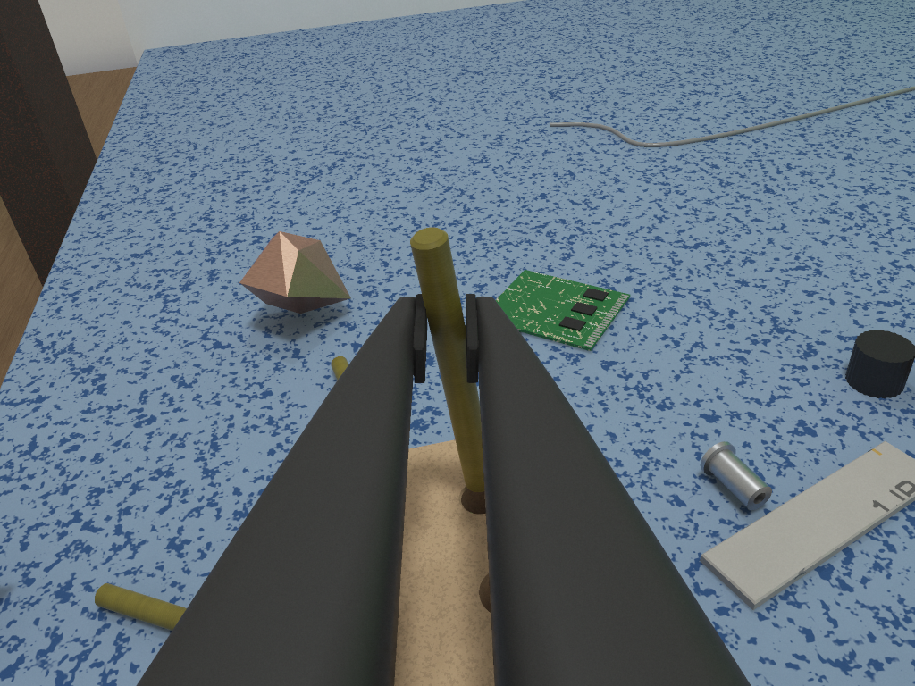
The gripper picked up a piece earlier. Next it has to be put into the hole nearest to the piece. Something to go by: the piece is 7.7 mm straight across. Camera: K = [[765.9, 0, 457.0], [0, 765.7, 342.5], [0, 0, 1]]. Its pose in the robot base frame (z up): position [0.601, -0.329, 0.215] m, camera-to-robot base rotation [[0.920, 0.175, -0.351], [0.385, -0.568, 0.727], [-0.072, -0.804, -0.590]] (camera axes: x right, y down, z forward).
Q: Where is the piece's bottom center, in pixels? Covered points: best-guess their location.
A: [480, 482]
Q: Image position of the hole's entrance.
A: [480, 497]
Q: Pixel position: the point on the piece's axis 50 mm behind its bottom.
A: [448, 333]
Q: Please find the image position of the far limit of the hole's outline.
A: [479, 483]
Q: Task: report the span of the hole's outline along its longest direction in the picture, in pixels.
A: 39 px
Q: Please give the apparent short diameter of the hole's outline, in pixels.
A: 29 px
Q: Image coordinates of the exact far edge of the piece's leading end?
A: [479, 473]
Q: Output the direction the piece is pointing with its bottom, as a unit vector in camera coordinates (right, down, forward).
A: [0.15, 0.76, 0.63]
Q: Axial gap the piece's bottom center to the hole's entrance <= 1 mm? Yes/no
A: yes
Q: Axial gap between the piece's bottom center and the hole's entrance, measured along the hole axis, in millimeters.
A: 0.4 mm
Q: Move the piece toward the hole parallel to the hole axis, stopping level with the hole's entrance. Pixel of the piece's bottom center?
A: [480, 483]
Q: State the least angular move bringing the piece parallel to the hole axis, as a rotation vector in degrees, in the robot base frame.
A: [-5, 3, 0]
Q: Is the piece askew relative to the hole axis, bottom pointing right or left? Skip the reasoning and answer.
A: right
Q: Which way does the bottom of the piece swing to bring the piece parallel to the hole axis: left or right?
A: left
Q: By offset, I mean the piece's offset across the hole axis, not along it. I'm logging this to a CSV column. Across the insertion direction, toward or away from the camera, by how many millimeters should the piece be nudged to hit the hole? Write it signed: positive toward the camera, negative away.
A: 4.7
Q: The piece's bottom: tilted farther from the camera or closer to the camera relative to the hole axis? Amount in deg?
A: farther, 3 degrees
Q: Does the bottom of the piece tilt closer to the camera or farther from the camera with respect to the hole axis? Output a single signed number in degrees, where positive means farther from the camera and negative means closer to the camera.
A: +3
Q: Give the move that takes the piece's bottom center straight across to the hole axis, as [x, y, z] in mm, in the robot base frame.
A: [1.7, -4.4, 0.0]
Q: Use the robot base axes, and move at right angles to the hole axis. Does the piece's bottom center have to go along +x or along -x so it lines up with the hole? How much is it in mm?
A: +x, 1.7 mm
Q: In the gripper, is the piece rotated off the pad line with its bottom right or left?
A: right
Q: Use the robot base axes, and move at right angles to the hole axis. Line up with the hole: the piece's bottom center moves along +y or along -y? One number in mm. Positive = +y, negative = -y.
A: -4.4
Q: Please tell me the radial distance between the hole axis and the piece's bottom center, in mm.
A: 4.7 mm
